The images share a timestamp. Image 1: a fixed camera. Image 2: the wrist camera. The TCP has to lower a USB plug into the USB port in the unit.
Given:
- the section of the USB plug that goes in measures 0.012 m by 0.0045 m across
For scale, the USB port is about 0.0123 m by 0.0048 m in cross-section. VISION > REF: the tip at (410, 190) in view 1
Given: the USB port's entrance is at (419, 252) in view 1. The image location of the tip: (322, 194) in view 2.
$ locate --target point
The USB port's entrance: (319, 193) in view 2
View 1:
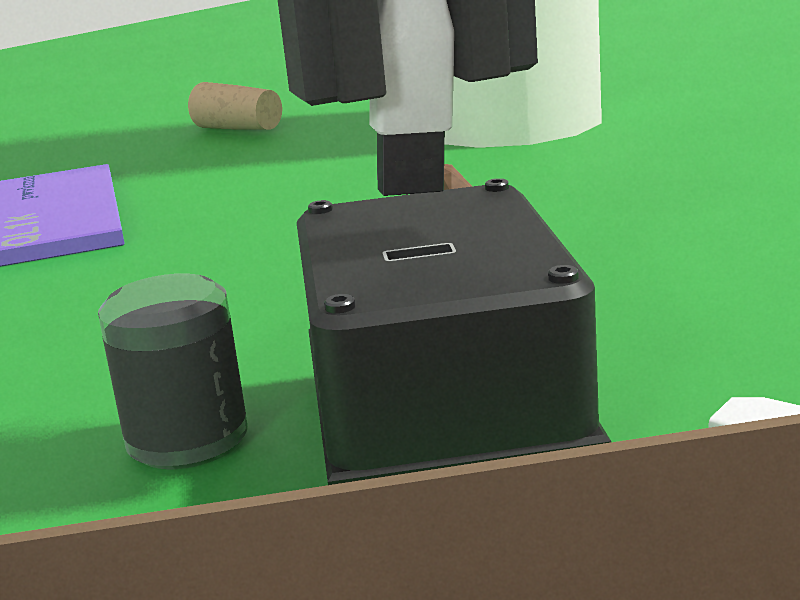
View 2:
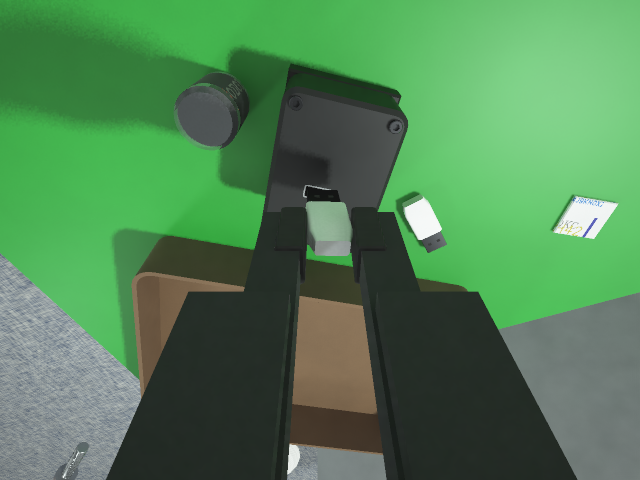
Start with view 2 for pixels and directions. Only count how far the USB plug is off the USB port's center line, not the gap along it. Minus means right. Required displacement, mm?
1.1 mm

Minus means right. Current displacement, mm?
-1.1 mm

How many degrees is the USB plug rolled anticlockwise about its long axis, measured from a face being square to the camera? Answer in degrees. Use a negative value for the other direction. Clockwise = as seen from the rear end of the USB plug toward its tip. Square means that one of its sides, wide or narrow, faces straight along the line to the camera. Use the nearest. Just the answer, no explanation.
-15

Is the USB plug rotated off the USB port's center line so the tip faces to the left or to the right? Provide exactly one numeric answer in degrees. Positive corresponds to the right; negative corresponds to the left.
-5

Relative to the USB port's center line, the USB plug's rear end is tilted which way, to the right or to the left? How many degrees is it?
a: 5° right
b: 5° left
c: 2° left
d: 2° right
a

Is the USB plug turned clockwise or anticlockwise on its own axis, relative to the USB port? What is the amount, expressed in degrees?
Anticlockwise, 8°

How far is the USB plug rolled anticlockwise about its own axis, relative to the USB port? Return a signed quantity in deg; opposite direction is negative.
8

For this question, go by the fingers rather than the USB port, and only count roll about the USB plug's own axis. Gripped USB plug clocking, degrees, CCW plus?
-5°

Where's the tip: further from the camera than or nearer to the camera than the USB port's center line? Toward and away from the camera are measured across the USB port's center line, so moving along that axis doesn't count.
Nearer

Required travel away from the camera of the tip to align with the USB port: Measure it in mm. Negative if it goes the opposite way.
5.0

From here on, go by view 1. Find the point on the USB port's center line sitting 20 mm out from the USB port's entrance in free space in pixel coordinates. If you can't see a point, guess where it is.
(409, 149)

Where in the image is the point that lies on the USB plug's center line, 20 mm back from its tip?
(411, 85)

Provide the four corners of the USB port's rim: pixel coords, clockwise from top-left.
(385, 252), (449, 244), (453, 252), (388, 260)

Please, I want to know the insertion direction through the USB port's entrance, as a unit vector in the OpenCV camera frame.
[0.09, 0.92, 0.37]

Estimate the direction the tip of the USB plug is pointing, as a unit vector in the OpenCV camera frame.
[0.00, 0.93, 0.37]

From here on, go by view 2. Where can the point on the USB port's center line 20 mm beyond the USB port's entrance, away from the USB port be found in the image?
(319, 217)

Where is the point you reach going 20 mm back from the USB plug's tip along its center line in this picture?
(327, 221)

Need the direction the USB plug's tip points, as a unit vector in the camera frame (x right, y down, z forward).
[-0.09, -0.58, 0.81]

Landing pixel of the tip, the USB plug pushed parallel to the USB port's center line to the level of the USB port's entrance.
(321, 182)

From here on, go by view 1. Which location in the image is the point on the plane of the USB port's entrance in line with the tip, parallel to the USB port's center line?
(415, 243)
